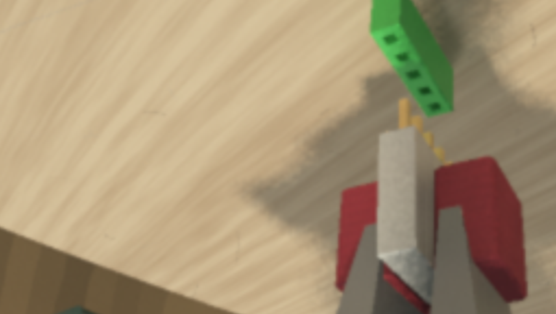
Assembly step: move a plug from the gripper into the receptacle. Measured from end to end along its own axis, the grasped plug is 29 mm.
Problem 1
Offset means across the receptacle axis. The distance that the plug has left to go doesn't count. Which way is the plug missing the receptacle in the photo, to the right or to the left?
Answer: It's missing it to the right.
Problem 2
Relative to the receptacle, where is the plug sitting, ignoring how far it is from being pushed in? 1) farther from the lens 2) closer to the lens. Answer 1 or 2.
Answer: 1
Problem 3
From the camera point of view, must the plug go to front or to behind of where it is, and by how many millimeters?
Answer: To front, 1 mm
